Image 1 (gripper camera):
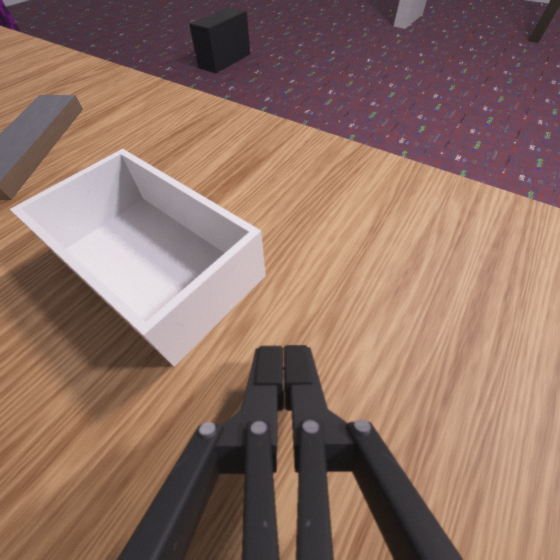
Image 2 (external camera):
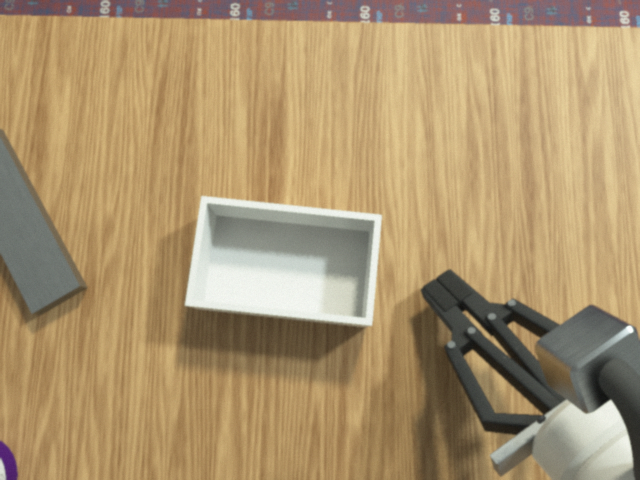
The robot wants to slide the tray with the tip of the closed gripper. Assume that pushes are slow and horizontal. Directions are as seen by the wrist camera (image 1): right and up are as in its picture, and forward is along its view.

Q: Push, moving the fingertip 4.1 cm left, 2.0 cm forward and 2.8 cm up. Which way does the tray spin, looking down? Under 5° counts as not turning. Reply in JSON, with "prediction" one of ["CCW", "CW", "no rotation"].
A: {"prediction": "no rotation"}
